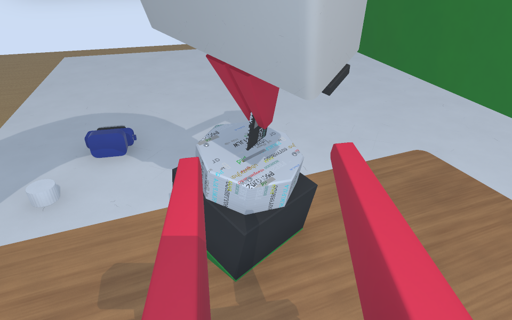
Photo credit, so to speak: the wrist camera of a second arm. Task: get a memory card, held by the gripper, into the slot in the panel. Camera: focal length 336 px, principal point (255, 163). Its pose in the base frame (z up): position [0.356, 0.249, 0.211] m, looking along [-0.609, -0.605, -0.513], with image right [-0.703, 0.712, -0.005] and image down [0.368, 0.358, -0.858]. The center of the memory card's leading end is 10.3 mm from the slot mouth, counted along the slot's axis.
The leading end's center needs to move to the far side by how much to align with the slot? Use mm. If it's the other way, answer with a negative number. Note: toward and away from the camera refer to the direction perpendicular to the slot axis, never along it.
-2
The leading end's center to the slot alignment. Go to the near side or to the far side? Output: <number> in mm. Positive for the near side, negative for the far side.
2
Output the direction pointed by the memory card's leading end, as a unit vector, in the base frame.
[-0.03, -0.22, -0.98]
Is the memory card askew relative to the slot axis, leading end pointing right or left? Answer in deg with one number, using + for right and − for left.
1
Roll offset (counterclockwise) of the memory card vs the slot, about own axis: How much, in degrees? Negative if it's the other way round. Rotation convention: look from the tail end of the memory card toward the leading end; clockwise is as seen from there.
12
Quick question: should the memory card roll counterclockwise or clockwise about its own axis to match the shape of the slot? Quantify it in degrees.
12 degrees clockwise
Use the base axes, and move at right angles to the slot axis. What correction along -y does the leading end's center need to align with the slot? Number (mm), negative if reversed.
-1
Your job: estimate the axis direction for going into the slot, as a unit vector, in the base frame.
[0.00, -0.20, -0.98]
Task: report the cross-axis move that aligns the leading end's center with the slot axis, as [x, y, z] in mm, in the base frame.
[1.3, 1.3, -0.3]
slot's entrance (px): (254, 155)
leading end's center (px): (256, 142)
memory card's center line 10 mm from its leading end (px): (257, 131)
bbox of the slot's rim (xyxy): [240, 148, 266, 162]
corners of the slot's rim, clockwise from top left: (240, 160), (264, 148), (266, 150), (243, 162)
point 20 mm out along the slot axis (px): (258, 133)
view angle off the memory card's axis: 53 degrees
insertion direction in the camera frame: [-0.14, 0.77, 0.63]
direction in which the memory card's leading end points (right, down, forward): [-0.13, 0.75, 0.65]
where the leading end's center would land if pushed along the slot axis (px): (254, 153)
